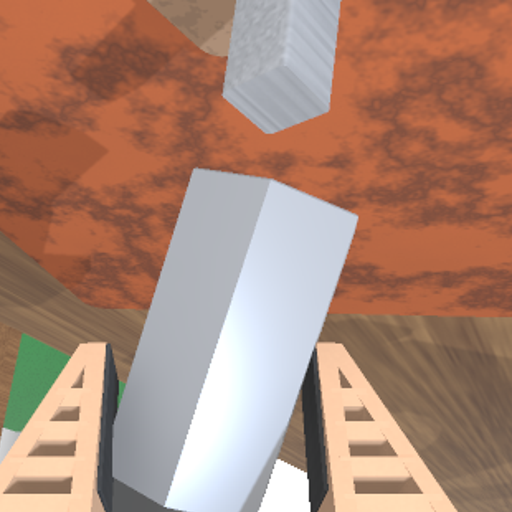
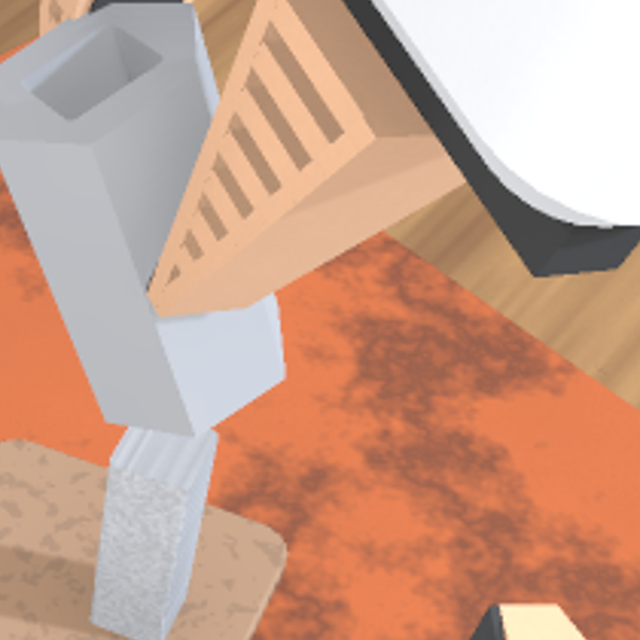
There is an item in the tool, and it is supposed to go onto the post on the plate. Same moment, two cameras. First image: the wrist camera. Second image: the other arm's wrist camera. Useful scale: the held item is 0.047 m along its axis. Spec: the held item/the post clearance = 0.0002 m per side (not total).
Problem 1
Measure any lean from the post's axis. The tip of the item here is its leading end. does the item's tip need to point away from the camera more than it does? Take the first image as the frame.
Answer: yes
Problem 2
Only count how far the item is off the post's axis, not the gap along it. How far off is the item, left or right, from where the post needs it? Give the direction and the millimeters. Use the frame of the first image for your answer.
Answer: 2.3 mm right
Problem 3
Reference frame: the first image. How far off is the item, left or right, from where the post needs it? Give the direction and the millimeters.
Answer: 2.3 mm right
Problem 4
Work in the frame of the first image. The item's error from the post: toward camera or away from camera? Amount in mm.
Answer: Toward camera, 0.9 mm.
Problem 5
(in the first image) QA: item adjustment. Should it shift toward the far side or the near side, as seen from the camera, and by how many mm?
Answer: Far side, 0.9 mm
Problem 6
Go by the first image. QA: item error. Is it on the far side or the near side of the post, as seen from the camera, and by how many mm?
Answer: Near side, 0.9 mm
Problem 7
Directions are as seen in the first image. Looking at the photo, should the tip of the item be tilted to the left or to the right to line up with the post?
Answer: To the left.
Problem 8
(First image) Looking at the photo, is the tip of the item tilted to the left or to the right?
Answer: To the right.
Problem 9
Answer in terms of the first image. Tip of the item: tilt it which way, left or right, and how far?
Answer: 11° to the left
